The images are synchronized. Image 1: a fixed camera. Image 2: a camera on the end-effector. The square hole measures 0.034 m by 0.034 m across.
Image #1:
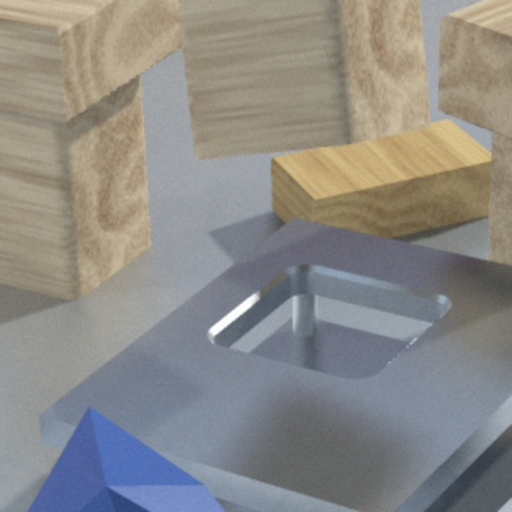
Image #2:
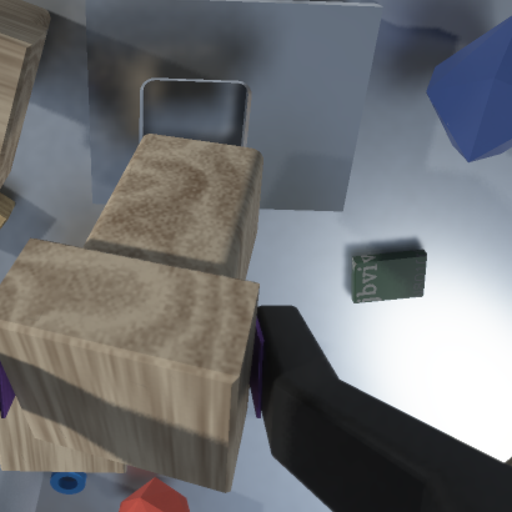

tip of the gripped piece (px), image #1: [313, 142]
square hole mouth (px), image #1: [329, 319]
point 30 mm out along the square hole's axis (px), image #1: [327, 173]
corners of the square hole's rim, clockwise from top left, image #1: [204, 338], [297, 263], [453, 300], [364, 380]
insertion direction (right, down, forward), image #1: [0.11, 0.82, 0.56]
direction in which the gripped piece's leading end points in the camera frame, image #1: [0.14, 0.97, 0.21]
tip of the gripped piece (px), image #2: [201, 188]
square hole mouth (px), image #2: [193, 132]
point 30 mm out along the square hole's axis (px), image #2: [196, 171]
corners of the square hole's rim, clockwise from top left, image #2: [142, 80], [249, 84], [240, 179], [142, 176]
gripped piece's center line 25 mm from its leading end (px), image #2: [176, 254]
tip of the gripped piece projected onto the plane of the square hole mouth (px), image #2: [196, 138]
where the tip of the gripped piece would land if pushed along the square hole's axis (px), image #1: [316, 319]

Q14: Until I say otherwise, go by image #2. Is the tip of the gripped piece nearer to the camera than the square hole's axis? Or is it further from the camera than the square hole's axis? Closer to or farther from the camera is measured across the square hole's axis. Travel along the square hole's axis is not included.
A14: further

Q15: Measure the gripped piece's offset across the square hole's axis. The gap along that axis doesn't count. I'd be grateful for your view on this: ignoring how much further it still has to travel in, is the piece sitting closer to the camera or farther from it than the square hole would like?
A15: farther

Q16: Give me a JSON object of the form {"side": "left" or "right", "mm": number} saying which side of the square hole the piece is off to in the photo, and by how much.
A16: {"side": "right", "mm": 1}

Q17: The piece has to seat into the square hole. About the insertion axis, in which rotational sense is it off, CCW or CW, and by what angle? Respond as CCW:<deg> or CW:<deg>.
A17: CCW:2

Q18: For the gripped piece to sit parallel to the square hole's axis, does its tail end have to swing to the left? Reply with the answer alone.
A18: no

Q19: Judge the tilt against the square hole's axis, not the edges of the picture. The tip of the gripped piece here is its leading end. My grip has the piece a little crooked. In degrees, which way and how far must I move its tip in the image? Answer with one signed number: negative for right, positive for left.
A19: 17°

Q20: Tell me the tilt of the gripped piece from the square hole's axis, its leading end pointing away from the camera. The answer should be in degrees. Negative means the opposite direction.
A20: -13

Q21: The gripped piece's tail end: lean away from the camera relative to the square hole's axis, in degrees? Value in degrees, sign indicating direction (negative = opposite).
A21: 13
